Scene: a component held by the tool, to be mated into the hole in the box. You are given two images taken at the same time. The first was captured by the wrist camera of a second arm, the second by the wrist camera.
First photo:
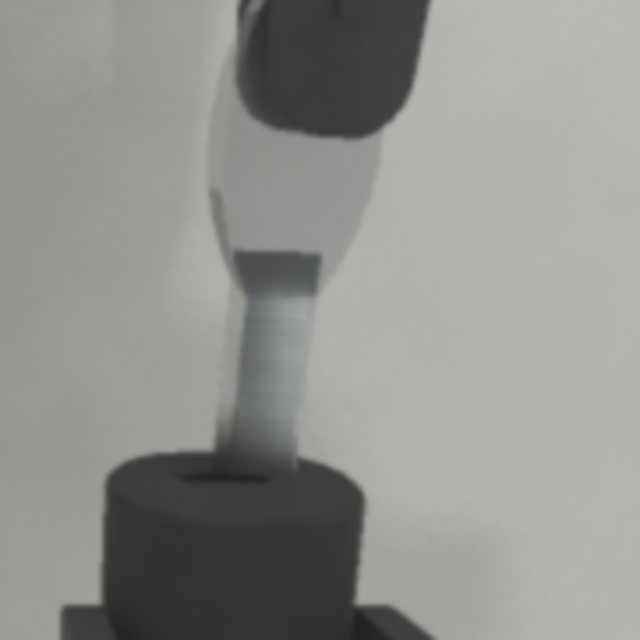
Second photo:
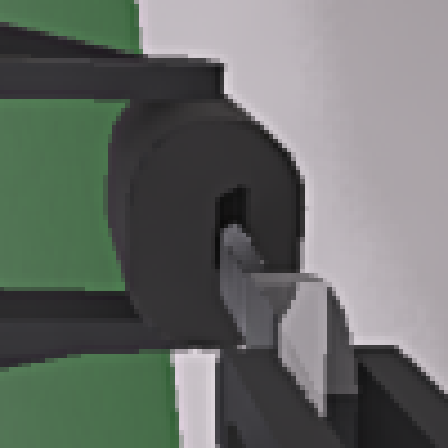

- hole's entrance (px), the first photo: [223, 476]
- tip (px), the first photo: [256, 473]
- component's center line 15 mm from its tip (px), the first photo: [276, 290]
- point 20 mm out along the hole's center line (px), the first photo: [240, 230]
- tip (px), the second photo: [227, 262]
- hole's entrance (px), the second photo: [231, 231]
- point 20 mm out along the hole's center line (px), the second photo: [271, 293]
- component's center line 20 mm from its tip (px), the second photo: [275, 340]
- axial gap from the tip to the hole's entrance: 0 mm
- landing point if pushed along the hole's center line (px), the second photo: [227, 261]
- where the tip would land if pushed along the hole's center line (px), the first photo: [255, 476]

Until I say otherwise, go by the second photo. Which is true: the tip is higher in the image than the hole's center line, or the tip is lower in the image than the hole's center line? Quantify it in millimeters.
lower, 3 mm

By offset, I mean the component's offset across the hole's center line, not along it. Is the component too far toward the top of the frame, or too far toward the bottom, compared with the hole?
Too far toward the bottom

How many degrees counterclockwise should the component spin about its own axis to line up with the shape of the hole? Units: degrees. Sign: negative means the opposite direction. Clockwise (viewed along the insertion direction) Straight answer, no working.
-4

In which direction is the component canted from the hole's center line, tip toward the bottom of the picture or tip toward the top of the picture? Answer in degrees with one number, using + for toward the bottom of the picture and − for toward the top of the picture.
-2

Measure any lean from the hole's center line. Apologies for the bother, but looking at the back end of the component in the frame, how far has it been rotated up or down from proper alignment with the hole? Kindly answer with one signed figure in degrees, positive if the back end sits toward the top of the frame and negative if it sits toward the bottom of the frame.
-2°

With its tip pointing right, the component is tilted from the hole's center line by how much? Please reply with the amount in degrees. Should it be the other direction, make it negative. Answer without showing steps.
-2

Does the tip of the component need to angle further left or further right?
Further right

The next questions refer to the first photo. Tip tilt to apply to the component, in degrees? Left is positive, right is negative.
-2°

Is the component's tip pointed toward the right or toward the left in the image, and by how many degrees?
Toward the left, 2°
